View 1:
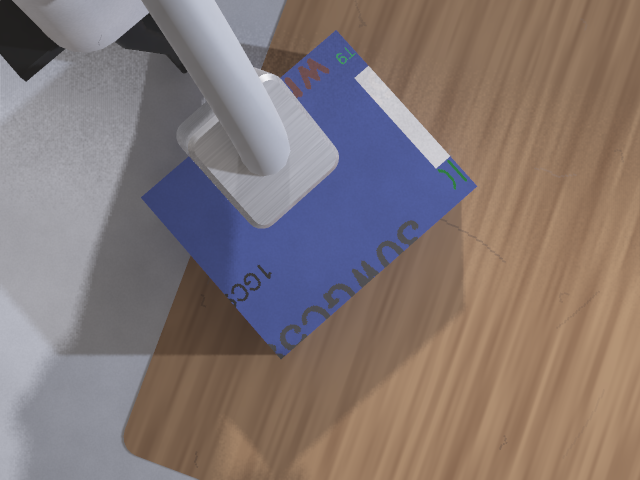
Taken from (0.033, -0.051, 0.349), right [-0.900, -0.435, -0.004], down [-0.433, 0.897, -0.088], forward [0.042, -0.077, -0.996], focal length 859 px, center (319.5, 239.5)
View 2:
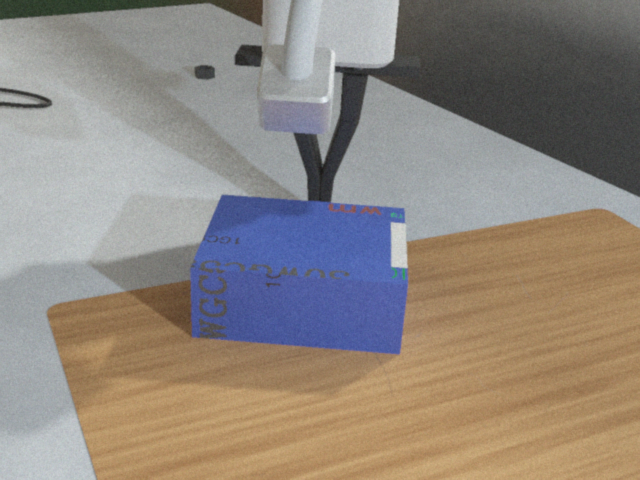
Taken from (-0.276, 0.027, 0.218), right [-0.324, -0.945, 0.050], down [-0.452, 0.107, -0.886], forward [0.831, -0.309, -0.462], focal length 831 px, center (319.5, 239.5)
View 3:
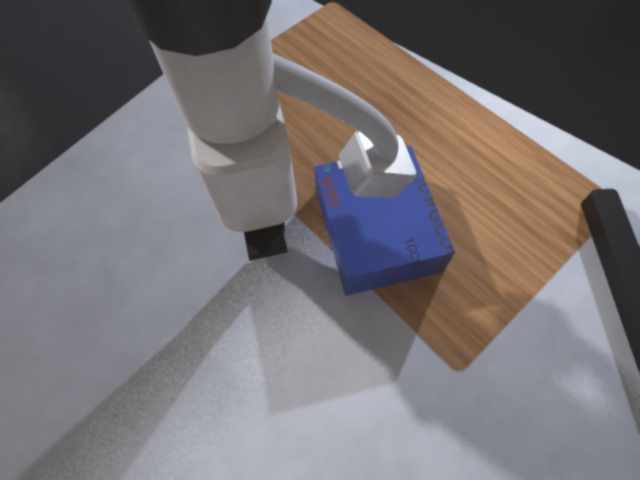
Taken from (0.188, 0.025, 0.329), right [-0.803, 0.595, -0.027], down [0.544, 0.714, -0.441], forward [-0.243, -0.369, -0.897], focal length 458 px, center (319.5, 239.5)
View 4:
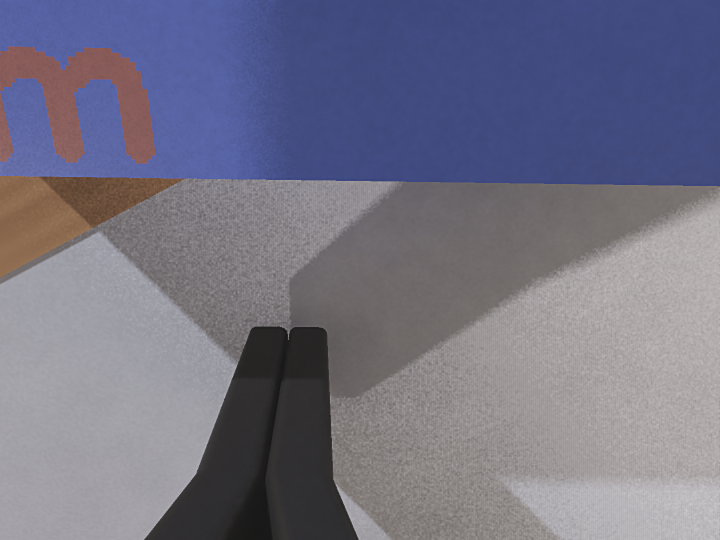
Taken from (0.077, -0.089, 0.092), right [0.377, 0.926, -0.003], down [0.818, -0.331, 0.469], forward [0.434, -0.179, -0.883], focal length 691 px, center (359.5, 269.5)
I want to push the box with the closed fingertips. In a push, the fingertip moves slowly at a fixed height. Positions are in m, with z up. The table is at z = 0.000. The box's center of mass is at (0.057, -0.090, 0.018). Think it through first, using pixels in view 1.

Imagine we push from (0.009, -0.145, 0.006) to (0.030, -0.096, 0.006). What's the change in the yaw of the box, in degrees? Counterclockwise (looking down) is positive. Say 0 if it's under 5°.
Center of mass: (309, 198)
Path: (478, 131) to (379, 218)
Looking along the push, its line passes 0.023 m left of the center of mass.
Pushing on the left turns it clockwise.
Answer: -13
